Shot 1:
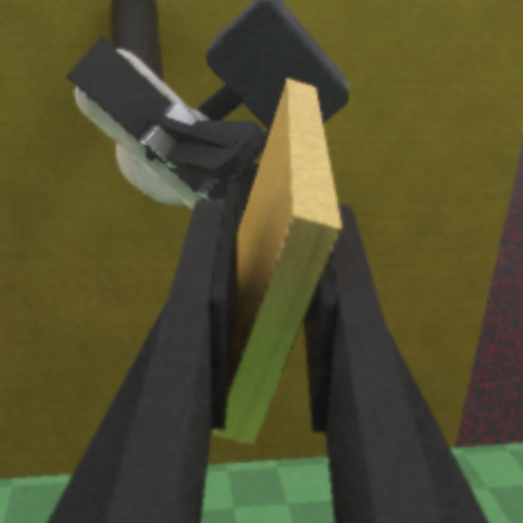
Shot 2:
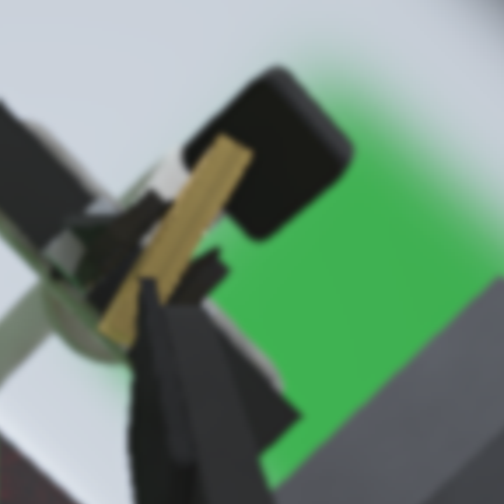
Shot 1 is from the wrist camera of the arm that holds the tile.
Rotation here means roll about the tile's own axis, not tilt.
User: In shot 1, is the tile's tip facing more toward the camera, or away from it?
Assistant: Away

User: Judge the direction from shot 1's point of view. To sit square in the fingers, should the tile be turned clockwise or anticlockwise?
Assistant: Anticlockwise

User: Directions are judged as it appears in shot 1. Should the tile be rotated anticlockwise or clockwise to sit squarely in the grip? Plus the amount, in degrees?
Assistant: Anticlockwise, 15.5 degrees

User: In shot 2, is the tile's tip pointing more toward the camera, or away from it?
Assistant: Toward

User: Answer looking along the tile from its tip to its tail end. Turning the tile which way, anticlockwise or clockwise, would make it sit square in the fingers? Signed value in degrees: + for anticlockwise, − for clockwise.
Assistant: -15.5
